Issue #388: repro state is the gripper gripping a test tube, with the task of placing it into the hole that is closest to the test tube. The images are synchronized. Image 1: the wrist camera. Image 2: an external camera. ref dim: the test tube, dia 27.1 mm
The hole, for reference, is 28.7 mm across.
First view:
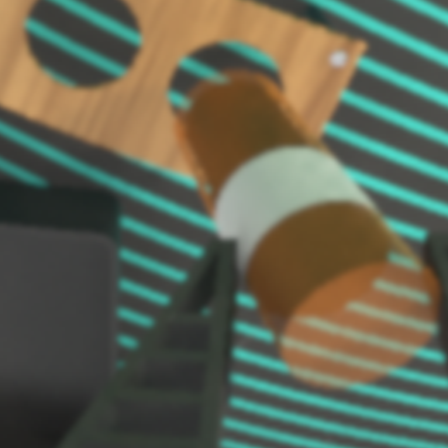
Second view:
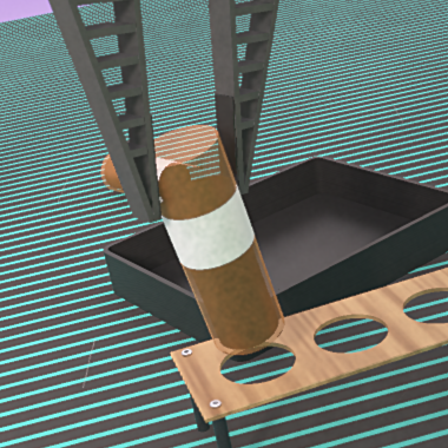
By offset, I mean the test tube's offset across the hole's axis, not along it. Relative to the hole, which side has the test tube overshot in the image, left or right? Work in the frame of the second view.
Left

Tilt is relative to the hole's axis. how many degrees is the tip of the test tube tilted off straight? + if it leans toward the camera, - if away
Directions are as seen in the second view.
-6°

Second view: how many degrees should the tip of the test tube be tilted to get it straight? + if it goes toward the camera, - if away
+6°

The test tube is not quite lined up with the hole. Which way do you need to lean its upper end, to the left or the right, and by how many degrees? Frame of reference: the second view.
To the right, 9°

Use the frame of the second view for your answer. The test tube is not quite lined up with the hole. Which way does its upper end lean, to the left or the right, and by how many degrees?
To the left, 9°

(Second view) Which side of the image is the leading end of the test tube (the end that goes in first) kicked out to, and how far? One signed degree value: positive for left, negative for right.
-9°
